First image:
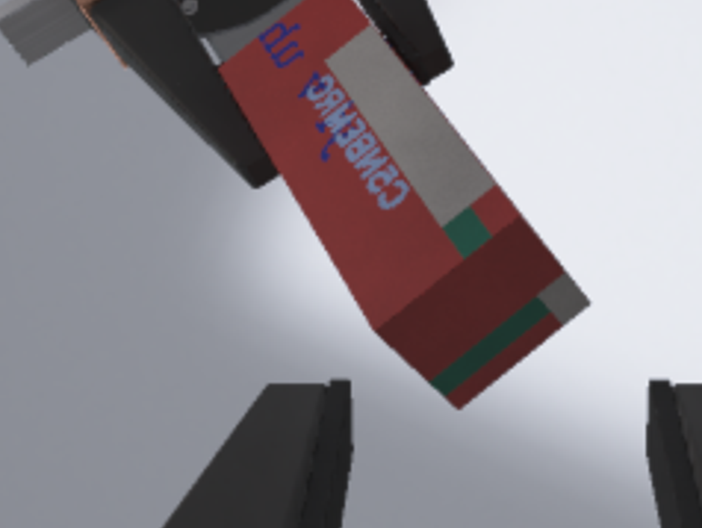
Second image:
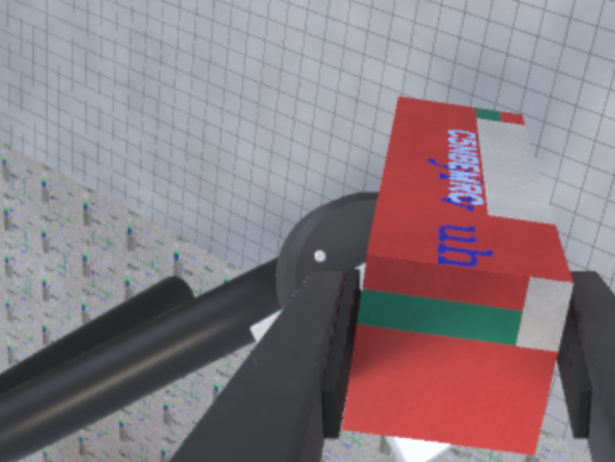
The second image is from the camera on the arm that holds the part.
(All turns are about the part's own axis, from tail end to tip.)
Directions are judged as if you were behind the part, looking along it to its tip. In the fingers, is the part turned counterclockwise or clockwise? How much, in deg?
9° clockwise
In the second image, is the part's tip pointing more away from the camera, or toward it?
away
